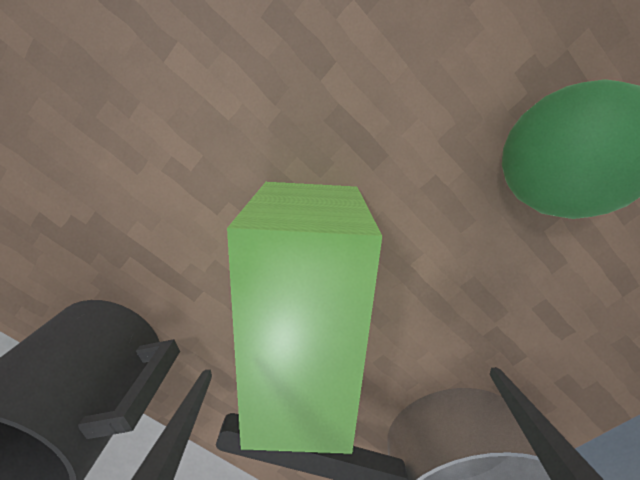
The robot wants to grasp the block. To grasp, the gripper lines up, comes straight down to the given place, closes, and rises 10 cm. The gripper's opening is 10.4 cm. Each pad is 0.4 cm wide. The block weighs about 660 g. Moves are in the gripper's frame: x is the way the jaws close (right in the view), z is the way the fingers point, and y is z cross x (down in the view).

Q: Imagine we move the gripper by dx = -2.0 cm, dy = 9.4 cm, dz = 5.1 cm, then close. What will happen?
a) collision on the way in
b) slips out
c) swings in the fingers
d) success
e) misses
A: e

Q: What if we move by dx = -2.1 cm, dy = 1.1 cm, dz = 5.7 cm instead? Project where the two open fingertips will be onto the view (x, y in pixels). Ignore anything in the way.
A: [209, 308] and [395, 307]

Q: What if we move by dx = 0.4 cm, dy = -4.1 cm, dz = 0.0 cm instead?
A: [206, 275] and [528, 272]

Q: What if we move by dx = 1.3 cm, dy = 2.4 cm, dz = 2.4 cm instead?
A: [261, 373] and [481, 371]

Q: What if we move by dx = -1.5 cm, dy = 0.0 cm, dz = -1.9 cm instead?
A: [144, 418] and [471, 416]
